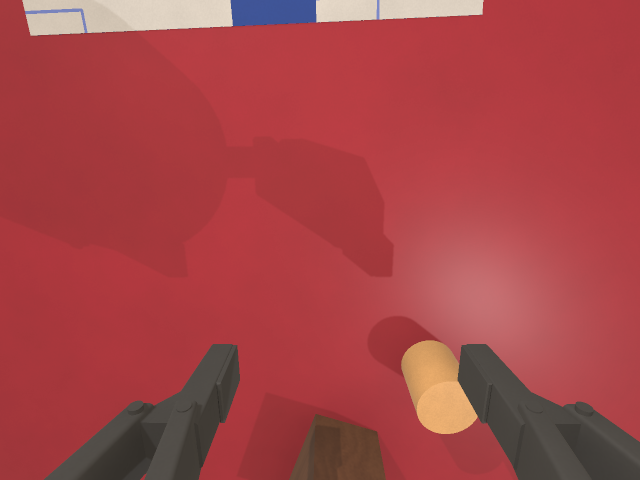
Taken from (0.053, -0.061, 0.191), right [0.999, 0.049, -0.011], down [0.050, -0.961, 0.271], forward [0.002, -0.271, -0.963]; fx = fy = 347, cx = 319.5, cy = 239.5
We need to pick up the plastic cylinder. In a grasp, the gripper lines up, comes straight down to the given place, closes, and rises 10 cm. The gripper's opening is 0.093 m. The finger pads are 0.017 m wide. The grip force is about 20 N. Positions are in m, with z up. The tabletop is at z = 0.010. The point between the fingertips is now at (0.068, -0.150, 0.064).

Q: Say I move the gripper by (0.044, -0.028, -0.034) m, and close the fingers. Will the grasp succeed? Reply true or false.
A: true

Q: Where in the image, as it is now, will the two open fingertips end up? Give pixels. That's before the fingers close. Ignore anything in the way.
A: (334, 373) and (507, 373)

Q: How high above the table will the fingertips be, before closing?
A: 0.020 m
